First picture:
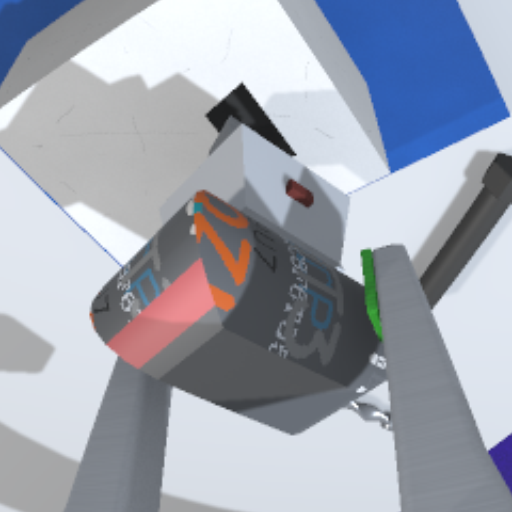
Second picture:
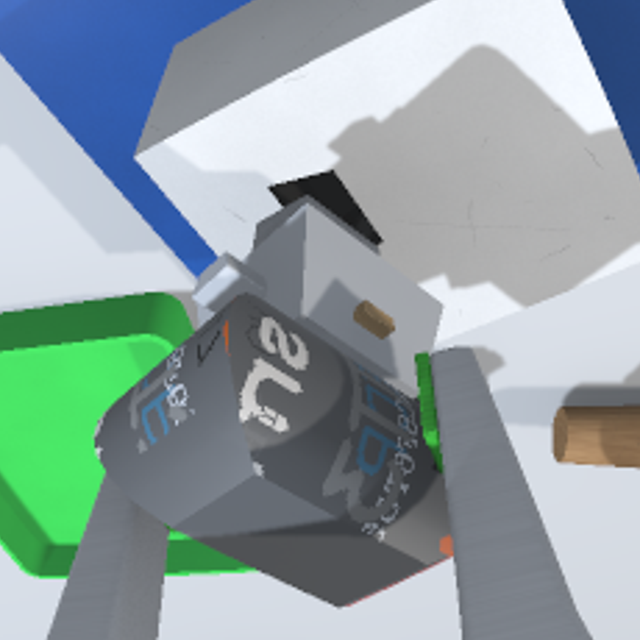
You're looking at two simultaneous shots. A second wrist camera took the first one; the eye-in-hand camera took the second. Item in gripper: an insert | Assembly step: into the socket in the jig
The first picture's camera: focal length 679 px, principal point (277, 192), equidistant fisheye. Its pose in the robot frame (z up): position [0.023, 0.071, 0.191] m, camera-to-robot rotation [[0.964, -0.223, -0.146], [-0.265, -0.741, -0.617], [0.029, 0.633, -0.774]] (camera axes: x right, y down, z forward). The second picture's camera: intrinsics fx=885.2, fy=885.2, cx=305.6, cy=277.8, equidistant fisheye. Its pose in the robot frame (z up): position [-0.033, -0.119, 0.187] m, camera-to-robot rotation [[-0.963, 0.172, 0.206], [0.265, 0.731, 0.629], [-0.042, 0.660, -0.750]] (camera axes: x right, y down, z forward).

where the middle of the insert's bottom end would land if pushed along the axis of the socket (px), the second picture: (325, 213)
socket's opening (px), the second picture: (330, 219)
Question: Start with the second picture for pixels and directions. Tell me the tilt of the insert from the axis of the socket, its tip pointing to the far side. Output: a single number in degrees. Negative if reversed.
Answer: 0
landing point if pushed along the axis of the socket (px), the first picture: (252, 136)
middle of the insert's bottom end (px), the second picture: (324, 237)
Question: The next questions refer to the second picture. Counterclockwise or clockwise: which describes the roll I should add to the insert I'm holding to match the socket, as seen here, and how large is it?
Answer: Clockwise, 17°.
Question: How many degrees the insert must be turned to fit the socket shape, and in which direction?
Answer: 17° clockwise
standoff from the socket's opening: 7.4 mm
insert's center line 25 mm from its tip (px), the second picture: (317, 331)
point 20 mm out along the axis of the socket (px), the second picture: (327, 289)
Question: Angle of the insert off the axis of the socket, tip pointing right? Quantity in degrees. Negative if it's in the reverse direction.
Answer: 1
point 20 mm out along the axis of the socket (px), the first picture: (248, 181)
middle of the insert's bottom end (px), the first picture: (252, 153)
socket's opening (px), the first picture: (248, 131)
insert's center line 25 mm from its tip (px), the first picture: (255, 224)
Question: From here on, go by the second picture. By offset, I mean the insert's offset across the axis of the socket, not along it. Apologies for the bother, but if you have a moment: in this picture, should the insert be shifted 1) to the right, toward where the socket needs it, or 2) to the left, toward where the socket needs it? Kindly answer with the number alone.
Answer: 1
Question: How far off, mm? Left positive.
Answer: 1.1 mm
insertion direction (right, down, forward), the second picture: [0.04, -0.66, 0.75]
